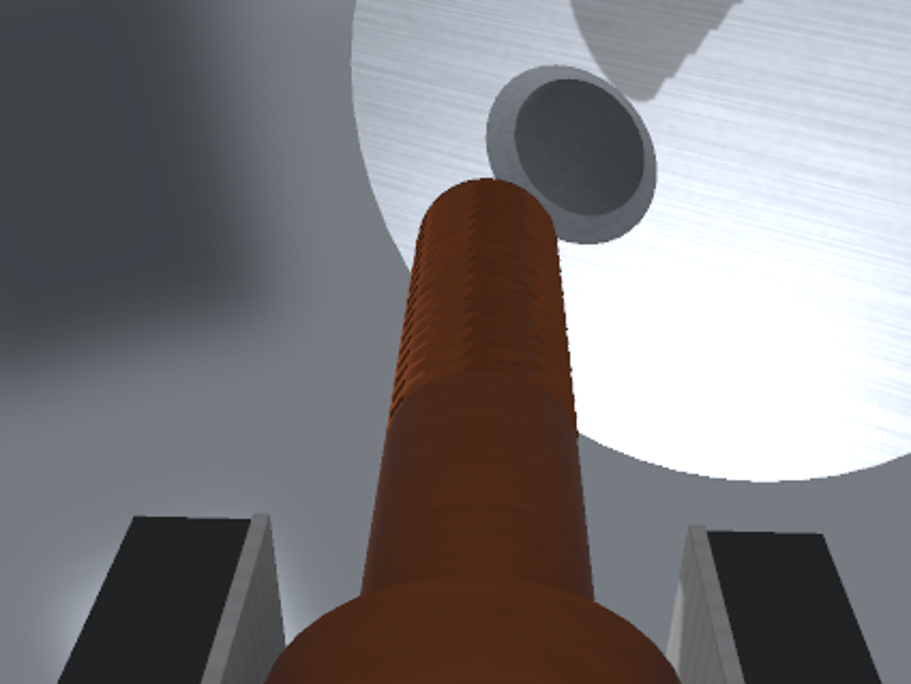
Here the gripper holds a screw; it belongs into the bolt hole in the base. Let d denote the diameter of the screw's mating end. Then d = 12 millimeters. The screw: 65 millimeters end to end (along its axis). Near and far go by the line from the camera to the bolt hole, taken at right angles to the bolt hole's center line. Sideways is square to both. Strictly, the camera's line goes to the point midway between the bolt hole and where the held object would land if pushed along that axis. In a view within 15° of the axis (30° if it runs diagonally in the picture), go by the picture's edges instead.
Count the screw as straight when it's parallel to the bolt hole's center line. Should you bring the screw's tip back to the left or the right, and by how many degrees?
The right, 15°

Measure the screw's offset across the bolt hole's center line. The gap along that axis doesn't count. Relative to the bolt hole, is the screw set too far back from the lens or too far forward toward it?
Too far back from the lens, 2.4 mm.

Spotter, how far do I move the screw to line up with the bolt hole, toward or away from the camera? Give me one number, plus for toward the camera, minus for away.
+2.4 mm

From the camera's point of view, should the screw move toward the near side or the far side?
Toward the near side.

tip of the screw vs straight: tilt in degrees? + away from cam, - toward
+26°

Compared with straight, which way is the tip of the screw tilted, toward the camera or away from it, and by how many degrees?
Away from the camera, 26°

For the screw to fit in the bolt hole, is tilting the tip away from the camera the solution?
No
